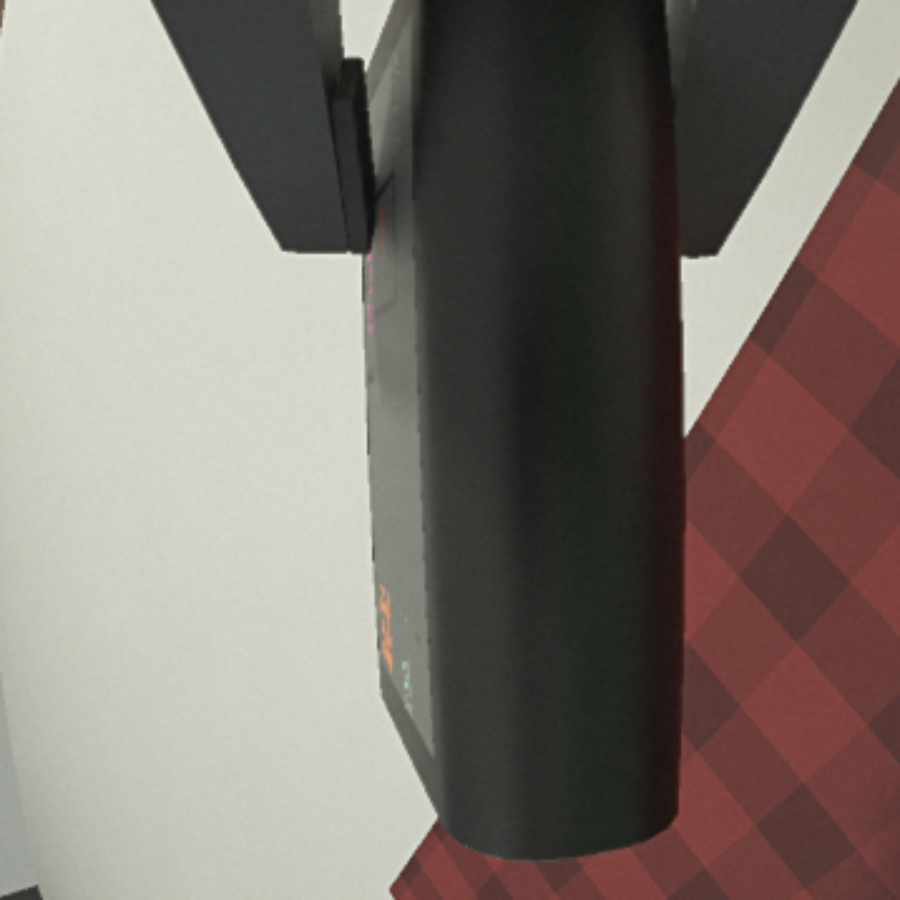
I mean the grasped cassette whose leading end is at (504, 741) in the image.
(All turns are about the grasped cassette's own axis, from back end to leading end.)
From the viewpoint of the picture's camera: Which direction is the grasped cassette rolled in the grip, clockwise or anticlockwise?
anticlockwise
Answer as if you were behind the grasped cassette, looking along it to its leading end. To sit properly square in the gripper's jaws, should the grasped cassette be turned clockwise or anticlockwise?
clockwise
